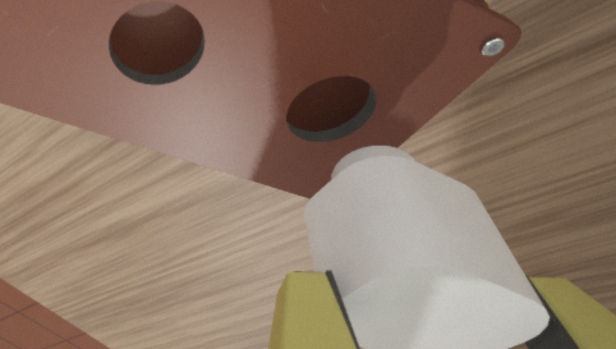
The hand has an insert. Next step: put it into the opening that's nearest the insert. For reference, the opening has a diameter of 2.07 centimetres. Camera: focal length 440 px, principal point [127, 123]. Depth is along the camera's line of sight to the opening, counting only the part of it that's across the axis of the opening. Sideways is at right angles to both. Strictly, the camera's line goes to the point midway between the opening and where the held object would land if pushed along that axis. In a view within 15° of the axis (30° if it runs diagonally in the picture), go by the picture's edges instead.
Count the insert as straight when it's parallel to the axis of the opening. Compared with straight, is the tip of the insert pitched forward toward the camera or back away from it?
The tip is pitched back away from the camera.
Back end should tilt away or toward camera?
away
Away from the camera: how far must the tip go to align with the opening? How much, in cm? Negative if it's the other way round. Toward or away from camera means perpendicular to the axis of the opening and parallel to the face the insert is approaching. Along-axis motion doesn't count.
-1.28
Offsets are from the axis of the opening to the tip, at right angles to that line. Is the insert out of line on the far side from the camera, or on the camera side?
On the far side from the camera, 12.8 mm.
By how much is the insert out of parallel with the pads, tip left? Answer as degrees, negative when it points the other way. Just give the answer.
-9
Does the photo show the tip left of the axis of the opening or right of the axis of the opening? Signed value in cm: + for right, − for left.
+0.17
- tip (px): [372, 173]
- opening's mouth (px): [330, 111]
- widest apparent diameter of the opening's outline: 93 px
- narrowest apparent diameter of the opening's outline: 61 px
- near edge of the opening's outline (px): [315, 82]
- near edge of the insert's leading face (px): [360, 148]
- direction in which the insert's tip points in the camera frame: [0.16, -0.62, 0.77]
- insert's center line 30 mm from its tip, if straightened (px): [438, 294]
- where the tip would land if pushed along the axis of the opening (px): [354, 139]
